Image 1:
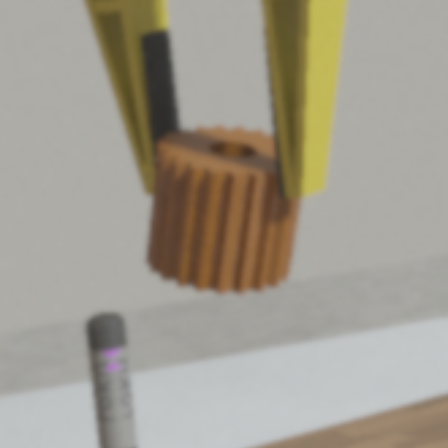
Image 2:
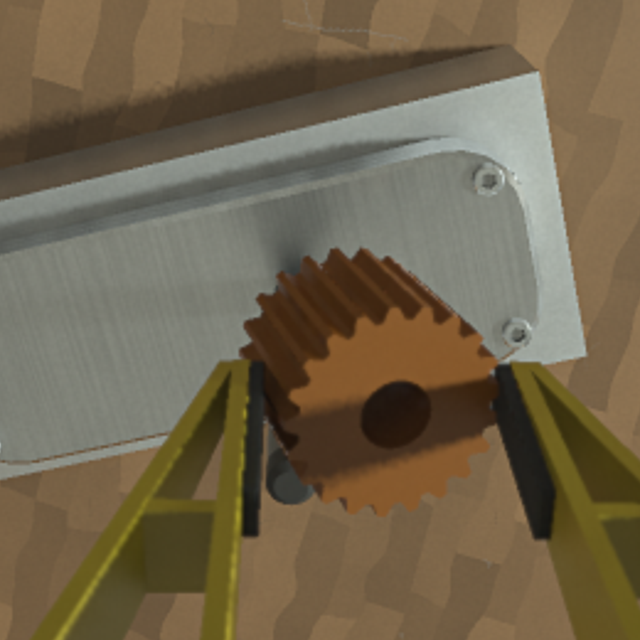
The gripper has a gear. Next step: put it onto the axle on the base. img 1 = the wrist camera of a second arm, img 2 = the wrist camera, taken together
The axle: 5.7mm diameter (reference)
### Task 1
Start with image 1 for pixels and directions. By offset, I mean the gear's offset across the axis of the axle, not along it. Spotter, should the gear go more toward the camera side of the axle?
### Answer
Yes
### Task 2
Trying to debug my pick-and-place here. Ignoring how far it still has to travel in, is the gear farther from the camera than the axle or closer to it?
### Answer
Farther
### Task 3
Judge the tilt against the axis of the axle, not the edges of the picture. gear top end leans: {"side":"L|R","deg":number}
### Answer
{"side":"R","deg":11}
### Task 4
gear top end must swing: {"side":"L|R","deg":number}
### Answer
{"side":"L","deg":11}
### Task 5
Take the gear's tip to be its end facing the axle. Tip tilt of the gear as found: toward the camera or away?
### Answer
As found, the tip is tilted 12° away from the camera.
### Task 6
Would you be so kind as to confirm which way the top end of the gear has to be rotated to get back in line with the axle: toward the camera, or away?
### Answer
Away
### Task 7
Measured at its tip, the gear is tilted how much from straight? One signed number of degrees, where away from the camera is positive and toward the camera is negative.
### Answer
+12°
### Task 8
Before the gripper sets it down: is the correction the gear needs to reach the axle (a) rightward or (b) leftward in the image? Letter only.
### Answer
b
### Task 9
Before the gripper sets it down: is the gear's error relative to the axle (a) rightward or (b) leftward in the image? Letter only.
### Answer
a
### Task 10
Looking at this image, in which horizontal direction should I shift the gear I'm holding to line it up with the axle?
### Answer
To the left.
